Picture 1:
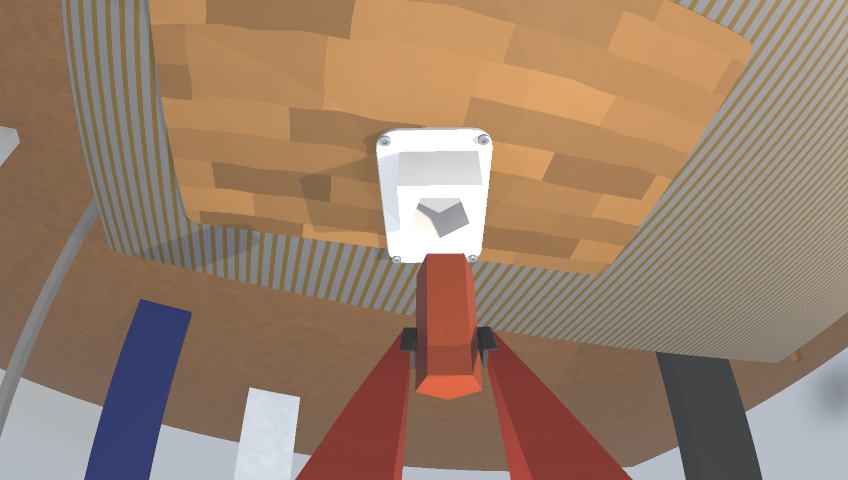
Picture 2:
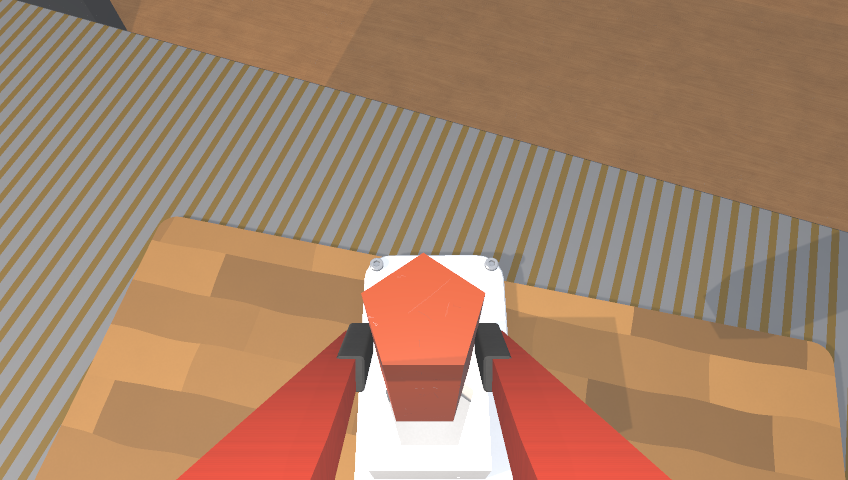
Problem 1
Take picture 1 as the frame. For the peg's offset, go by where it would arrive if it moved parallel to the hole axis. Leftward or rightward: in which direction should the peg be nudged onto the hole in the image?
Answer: Leftward
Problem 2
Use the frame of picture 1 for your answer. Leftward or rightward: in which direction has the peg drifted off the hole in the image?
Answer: Rightward
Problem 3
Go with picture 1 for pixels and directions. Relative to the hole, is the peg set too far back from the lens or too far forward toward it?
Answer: Too far forward toward the lens, 1 mm.
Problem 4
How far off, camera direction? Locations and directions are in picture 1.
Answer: 1 mm too close to the camera.
